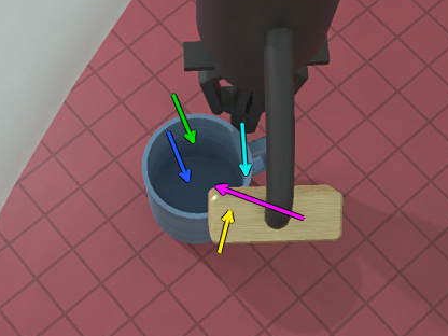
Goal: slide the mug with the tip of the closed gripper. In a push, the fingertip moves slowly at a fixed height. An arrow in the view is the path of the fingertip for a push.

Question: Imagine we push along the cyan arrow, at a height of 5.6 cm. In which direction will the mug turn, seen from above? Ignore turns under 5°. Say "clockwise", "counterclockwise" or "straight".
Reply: clockwise
